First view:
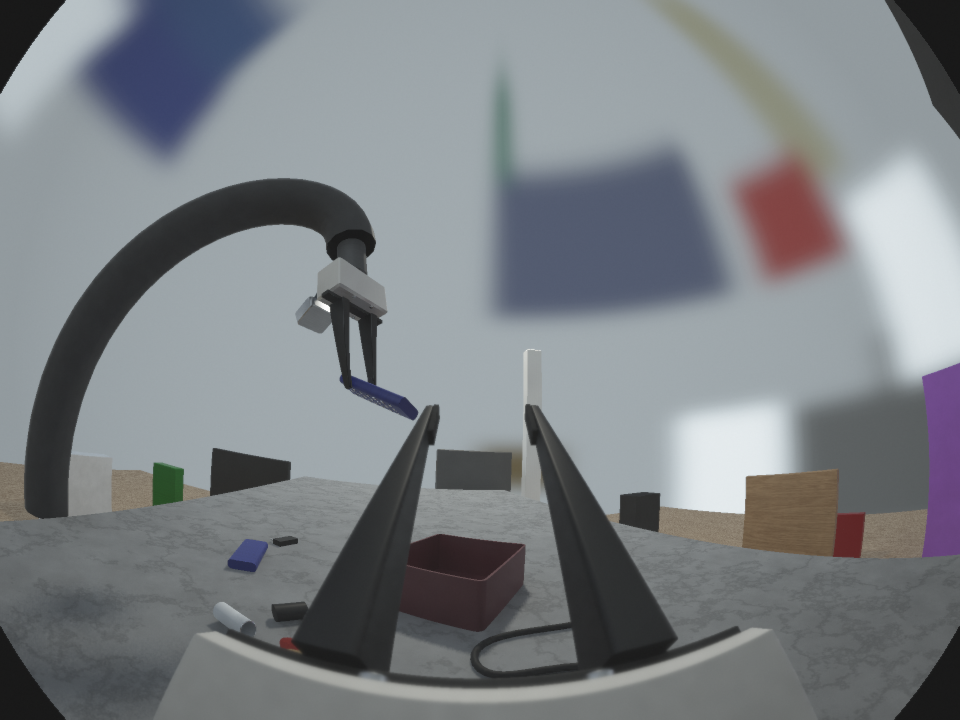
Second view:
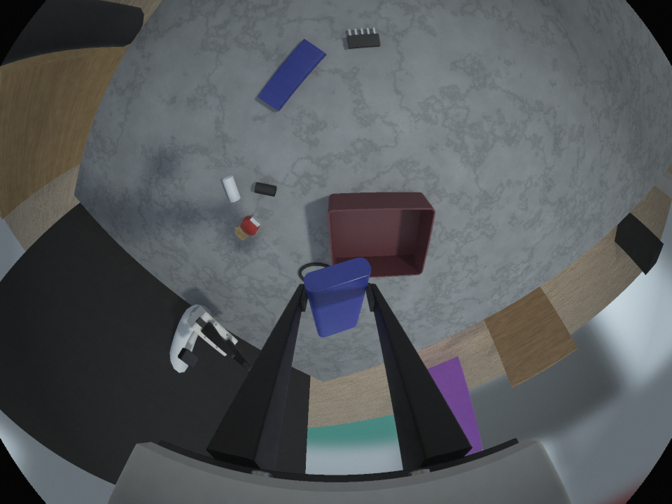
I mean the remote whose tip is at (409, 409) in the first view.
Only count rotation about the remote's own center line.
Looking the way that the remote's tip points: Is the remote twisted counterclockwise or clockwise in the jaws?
counterclockwise
